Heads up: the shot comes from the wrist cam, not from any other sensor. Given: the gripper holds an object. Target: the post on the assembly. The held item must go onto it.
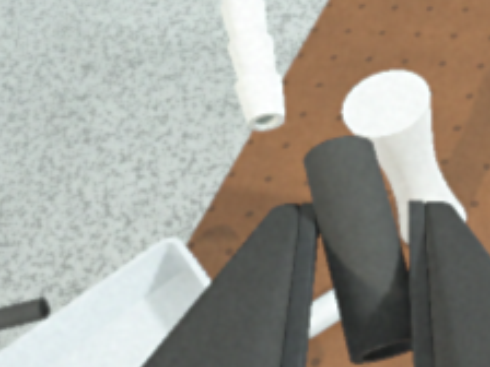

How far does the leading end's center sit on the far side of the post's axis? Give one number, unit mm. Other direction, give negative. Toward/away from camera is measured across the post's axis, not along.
0.7
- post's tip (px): (266,121)
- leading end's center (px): (338,151)
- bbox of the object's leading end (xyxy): [302, 134, 373, 168]
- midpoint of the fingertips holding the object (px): (363,214)
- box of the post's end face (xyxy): [247, 112, 284, 130]
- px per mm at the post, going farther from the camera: 3.4
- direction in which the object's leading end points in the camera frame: [-0.28, -0.86, 0.42]
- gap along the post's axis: 6.6 mm
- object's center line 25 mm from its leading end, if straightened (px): (381,328)
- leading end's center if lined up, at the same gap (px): (275,164)
